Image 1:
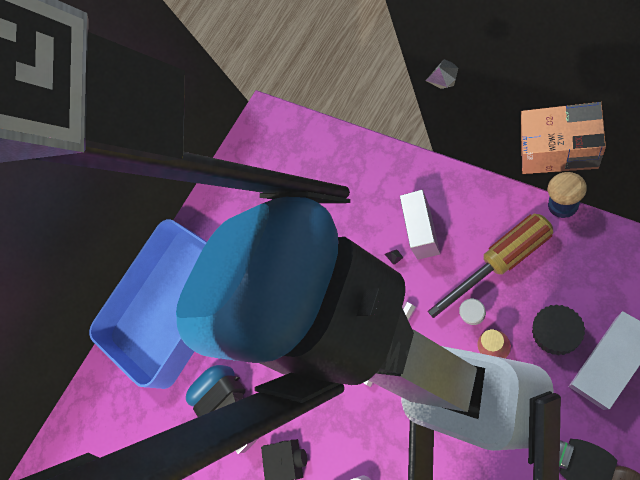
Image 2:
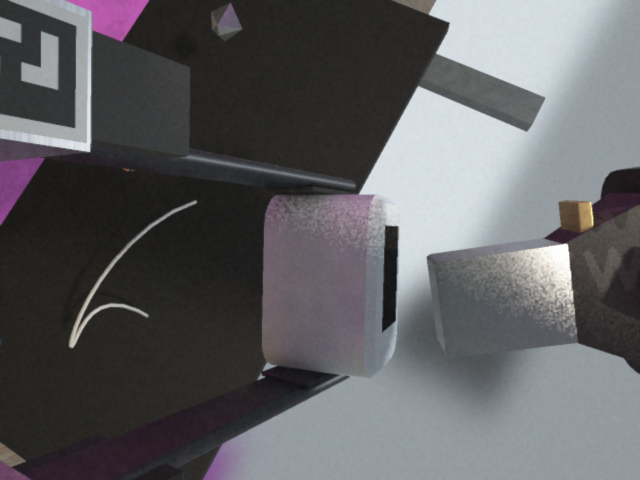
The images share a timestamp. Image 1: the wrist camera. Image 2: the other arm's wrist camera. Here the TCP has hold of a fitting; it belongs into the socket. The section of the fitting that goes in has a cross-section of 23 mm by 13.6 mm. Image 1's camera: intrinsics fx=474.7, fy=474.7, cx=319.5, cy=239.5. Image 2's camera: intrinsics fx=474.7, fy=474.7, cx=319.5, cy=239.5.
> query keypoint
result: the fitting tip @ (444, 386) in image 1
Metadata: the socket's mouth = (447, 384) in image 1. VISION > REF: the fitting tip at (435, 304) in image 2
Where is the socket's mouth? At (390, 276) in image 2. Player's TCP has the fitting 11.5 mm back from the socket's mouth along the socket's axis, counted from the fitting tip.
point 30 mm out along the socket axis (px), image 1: (393, 378)
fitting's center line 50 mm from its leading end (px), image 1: (327, 322)
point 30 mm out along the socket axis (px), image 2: (517, 284)
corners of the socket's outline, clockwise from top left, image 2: (384, 225), (398, 226), (395, 321), (381, 333)
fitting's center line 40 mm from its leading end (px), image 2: (604, 282)
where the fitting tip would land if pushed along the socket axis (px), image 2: (390, 300)
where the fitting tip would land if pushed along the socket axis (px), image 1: (463, 388)
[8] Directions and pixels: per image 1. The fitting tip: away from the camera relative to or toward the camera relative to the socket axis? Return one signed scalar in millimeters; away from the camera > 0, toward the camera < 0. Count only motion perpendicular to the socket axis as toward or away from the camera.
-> -6.1
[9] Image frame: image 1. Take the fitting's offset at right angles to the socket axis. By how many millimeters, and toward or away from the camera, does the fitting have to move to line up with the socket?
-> 6.1 mm away from the camera.
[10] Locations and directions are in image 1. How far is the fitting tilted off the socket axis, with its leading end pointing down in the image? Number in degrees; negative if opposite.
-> 17
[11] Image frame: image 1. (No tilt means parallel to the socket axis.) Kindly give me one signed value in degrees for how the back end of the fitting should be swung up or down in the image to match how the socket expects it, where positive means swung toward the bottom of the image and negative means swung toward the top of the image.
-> +17°
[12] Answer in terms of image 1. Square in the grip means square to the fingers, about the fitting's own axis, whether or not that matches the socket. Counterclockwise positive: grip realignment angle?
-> -11°
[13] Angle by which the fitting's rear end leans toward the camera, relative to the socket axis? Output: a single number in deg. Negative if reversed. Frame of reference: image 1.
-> -8
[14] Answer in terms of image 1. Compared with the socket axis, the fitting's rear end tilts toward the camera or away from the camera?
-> away
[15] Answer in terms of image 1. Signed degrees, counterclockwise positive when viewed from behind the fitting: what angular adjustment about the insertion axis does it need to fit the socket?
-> -6
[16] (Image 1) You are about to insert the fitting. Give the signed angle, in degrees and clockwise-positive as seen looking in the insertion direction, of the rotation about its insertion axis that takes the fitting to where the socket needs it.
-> +6°
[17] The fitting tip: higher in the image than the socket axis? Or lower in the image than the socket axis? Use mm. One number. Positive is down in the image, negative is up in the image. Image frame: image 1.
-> 0.9
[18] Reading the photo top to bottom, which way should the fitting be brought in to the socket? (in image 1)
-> Toward the top
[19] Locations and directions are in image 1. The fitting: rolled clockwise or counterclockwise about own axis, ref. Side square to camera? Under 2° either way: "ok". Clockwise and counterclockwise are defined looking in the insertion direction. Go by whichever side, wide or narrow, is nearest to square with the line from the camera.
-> counterclockwise
